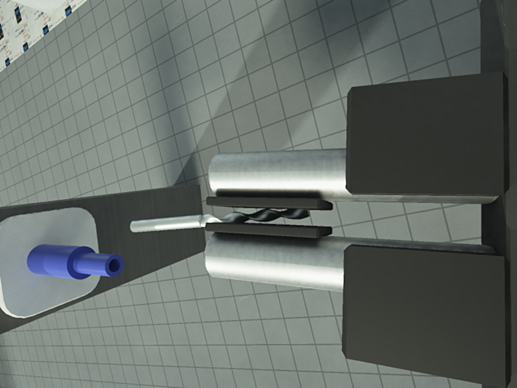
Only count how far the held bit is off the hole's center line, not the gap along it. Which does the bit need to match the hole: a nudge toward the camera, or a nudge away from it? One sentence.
It needs a nudge toward the camera.
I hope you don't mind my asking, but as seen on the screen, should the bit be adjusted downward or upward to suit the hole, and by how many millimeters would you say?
Downward, 12.0 mm
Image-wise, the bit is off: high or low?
High
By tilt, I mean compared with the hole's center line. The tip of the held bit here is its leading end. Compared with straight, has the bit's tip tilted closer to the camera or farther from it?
Closer to the camera.
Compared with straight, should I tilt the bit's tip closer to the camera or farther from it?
Farther from the camera.
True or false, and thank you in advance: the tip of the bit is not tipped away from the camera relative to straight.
True
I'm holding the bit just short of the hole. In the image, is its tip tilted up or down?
Down
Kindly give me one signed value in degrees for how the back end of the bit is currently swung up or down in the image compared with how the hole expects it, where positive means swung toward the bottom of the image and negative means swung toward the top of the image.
-5°
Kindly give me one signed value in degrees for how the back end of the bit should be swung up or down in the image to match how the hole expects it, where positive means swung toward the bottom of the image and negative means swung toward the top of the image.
+5°
